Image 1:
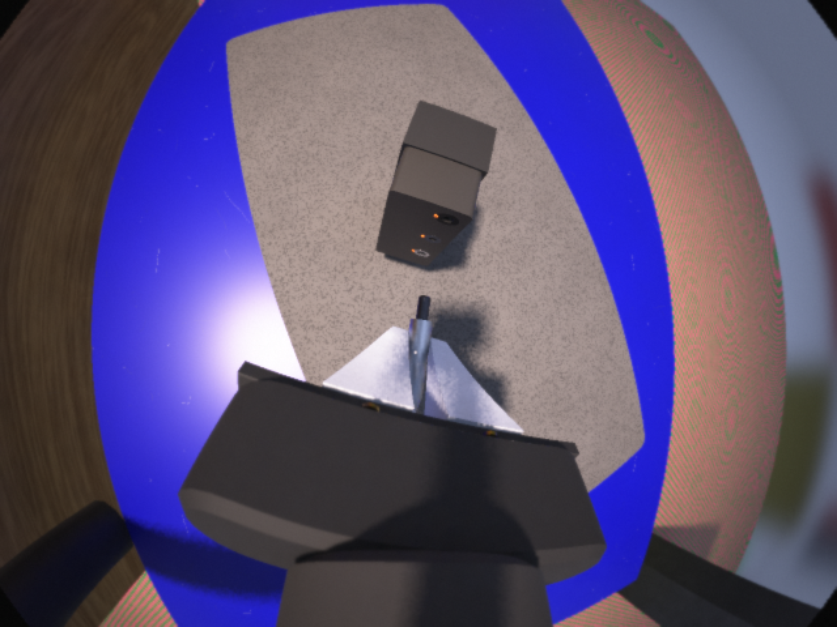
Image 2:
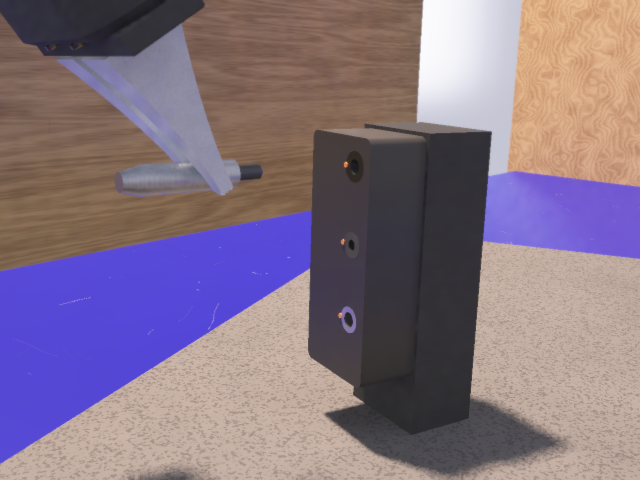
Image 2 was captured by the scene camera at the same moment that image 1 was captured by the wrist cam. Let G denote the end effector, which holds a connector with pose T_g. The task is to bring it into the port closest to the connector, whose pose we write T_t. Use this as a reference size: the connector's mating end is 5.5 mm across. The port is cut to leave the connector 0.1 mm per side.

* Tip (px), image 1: (425, 296)
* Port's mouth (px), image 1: (447, 219)
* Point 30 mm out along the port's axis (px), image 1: (432, 278)
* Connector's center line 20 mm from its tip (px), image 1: (418, 341)
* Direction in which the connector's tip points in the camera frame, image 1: [0.14, -0.98, 0.12]
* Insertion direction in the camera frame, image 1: [0.25, -0.96, 0.13]
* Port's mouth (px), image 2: (354, 166)
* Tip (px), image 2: (259, 171)
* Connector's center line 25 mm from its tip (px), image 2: (195, 176)
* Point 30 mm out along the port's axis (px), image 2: (283, 170)
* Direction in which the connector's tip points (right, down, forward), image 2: [0.79, -0.12, 0.61]
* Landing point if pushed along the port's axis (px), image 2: (353, 166)
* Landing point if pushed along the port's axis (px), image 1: (445, 218)
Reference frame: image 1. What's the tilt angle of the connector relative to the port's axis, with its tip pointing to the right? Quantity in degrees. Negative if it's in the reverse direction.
-7
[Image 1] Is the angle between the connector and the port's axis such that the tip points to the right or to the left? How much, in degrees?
Left, 7°
